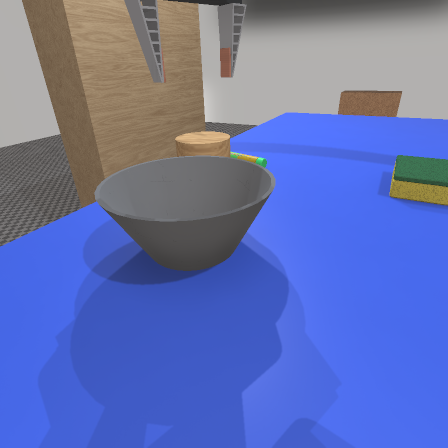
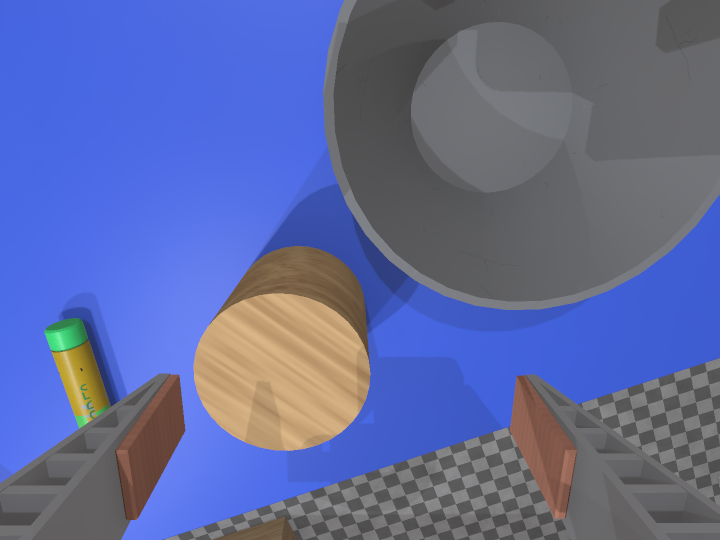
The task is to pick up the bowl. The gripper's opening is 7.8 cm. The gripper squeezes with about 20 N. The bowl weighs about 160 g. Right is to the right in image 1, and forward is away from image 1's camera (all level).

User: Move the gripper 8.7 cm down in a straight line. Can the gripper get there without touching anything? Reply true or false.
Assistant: false
